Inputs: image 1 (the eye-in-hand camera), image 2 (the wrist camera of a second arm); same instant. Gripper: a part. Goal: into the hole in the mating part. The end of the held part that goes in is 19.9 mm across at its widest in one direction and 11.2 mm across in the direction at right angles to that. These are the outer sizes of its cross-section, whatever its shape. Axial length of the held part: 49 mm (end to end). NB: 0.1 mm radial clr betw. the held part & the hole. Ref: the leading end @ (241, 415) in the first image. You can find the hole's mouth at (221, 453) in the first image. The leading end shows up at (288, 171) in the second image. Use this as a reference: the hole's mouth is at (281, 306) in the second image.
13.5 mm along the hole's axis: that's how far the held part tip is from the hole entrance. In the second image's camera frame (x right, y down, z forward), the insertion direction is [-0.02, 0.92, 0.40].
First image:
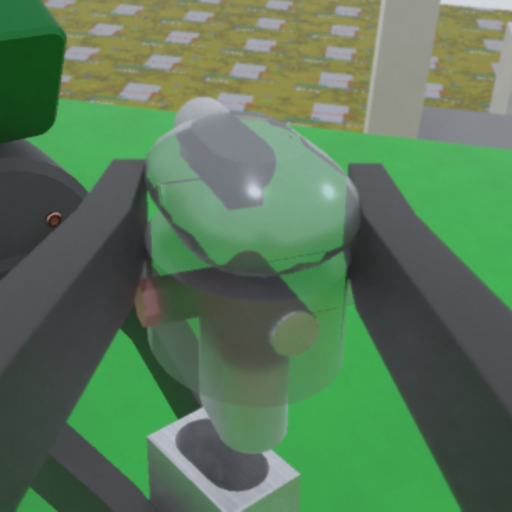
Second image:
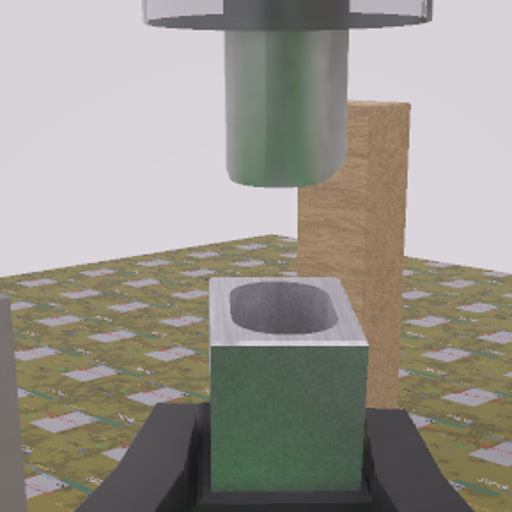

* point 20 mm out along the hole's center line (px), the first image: (220, 361)
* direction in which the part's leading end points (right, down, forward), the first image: [0.00, 0.92, 0.39]
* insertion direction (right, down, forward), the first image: [0.01, 0.91, 0.41]
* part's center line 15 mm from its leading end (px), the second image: (288, 27)
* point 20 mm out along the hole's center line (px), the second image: (286, 119)
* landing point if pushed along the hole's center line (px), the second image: (285, 289)
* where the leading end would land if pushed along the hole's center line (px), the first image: (241, 477)

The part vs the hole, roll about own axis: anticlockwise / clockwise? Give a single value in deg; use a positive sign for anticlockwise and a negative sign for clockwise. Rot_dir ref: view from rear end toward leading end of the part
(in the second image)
-17.7

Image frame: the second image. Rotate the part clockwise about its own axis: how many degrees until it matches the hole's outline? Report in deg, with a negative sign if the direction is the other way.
-17.7

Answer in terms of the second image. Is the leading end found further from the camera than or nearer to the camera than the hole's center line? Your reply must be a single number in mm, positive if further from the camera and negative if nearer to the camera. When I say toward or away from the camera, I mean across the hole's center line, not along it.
6.8

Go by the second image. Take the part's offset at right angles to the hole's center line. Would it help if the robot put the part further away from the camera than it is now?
No

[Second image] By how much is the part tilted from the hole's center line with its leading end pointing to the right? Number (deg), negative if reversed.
1.3

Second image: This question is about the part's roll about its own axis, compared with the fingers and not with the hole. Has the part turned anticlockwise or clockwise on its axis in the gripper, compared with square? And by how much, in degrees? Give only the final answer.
anticlockwise, 22.5°

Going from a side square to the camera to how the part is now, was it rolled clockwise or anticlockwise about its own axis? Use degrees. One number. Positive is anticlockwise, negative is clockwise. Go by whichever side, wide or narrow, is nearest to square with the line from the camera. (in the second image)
-13.3

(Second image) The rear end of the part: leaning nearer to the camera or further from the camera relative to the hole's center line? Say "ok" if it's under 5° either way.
ok

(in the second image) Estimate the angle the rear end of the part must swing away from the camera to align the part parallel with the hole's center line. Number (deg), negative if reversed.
0.8

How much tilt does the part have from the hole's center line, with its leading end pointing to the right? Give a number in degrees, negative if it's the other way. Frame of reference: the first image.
-0.6

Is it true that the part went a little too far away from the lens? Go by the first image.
No

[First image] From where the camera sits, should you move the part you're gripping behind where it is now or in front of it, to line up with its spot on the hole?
Behind
